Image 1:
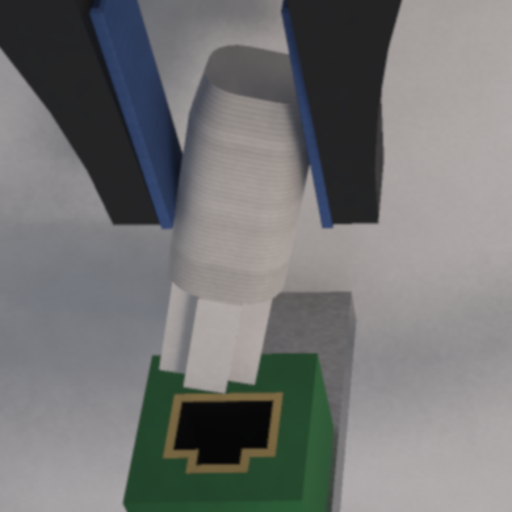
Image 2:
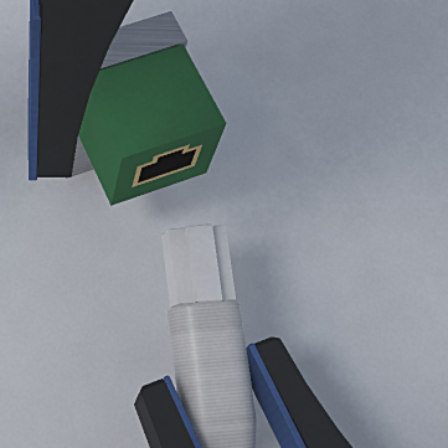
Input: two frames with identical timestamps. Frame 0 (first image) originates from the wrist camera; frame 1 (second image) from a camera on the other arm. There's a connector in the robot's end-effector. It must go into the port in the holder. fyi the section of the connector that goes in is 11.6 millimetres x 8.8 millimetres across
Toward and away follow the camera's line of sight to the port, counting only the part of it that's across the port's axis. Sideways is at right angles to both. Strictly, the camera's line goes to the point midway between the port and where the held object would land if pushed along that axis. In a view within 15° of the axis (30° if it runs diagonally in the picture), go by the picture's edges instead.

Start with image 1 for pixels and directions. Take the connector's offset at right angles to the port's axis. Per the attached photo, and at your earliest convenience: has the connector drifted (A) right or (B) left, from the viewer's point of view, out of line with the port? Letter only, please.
A
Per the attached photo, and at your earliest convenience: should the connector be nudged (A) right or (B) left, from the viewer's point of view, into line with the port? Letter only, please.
B
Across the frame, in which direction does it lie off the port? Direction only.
right
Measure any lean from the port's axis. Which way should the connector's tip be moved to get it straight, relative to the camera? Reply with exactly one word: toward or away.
away
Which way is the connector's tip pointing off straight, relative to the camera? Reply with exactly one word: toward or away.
toward
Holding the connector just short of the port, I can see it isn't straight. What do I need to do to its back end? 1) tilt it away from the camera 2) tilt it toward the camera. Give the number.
2
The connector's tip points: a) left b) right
a
